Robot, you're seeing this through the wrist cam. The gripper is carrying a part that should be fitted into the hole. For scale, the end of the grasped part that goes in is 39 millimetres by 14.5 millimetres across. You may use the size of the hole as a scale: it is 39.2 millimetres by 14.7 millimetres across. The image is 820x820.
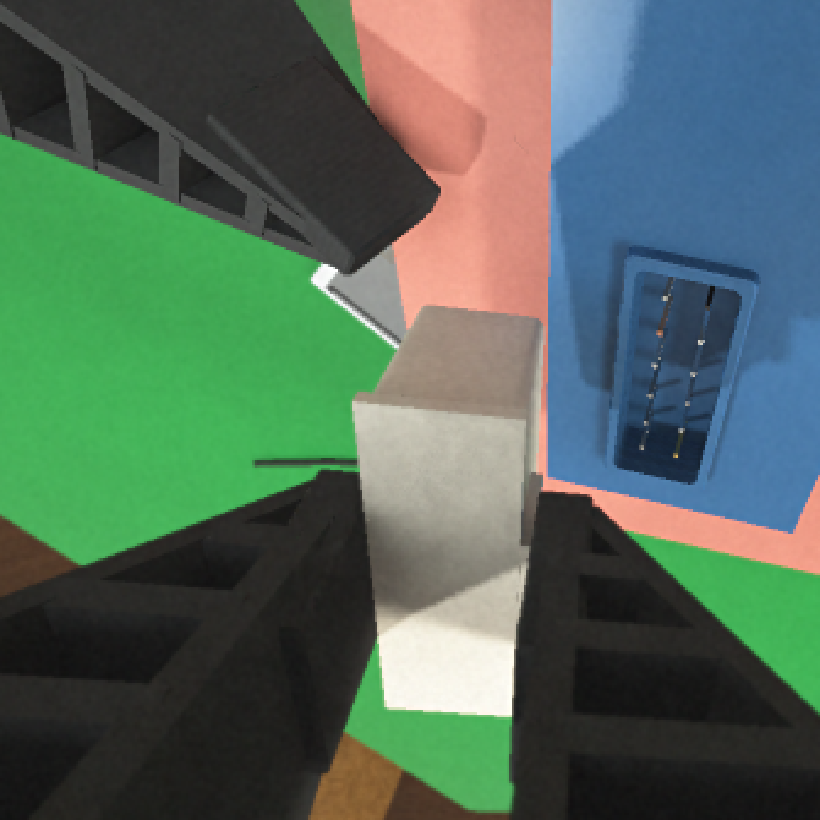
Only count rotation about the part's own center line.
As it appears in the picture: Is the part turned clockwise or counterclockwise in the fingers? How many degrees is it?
0.0 degrees

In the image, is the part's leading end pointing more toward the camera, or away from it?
away
